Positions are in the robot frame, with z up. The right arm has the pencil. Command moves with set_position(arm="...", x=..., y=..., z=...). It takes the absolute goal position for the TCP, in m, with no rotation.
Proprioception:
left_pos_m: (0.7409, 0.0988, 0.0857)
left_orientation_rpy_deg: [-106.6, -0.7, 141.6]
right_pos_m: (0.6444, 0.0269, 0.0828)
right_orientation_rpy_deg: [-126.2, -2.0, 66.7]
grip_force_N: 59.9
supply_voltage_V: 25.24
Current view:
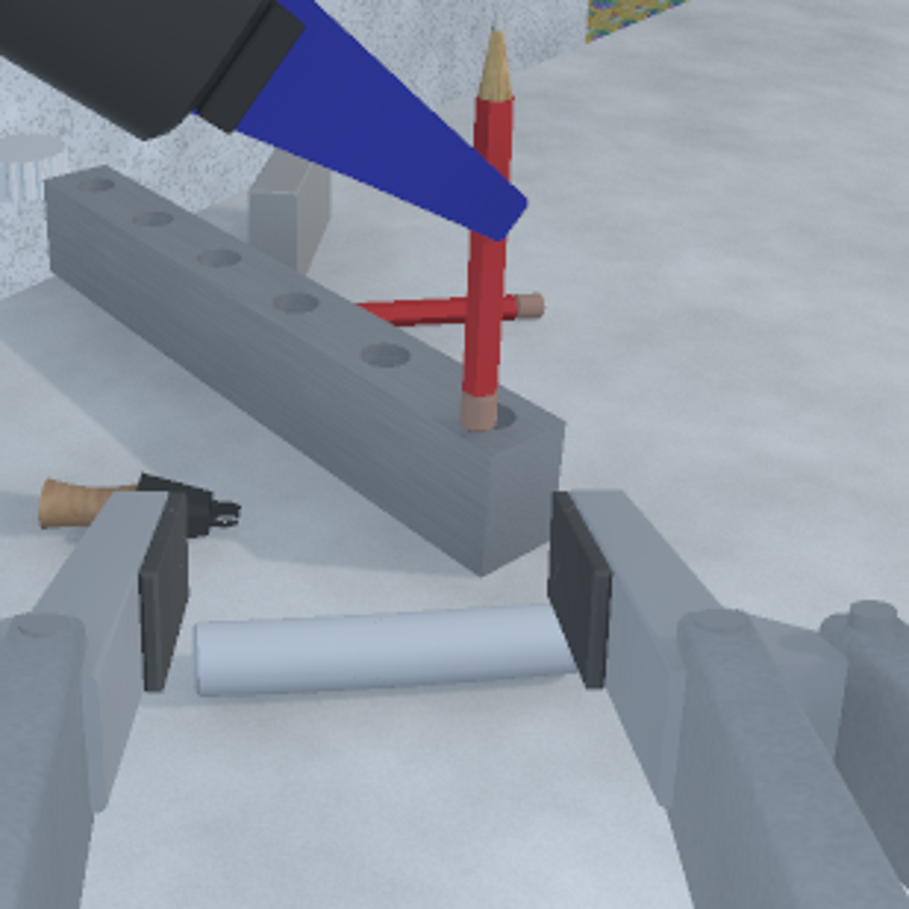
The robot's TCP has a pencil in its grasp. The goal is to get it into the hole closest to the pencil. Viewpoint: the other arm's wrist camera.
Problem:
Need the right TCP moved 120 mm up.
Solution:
set_position(arm="right", x=0.6444, y=0.0269, z=0.2028)
